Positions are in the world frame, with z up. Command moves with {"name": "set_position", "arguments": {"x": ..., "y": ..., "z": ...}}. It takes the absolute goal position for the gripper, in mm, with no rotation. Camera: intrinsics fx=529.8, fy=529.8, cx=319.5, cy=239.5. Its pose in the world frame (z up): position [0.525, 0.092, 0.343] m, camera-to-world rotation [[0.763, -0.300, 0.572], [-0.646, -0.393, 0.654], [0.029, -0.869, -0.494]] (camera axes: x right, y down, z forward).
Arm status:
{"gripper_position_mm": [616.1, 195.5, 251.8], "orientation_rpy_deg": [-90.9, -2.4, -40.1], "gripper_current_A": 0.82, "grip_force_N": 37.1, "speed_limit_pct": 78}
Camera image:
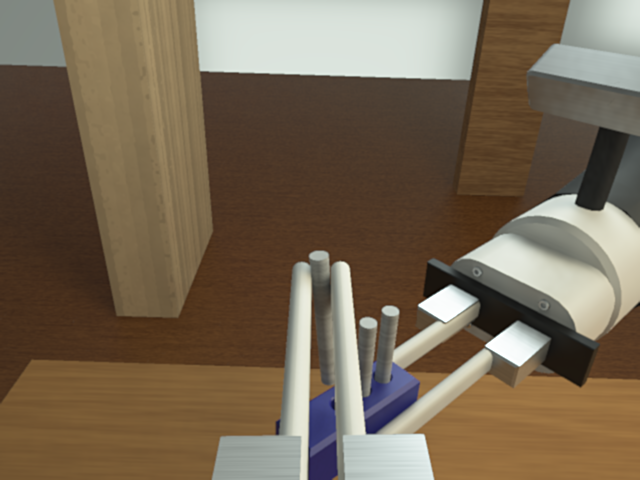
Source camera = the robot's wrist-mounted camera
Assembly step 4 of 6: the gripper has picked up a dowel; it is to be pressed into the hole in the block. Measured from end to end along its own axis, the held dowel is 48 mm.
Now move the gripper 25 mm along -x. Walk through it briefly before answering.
Now at [616.1, 195.5, 251.8]
Move by [-25.0, 0.0, 0.0]
x: 616.1 - 25.0 = 591.1
y: 195.5 + 0.0 = 195.5
z: 251.8 + 0.0 = 251.8
=> {"name": "set_position", "arguments": {"x": 591.1, "y": 195.5, "z": 251.8}}

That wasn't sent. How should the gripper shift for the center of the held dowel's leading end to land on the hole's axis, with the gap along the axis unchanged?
{"name": "set_position", "arguments": {"x": 617.5, "y": 191.1, "z": 251.8}}
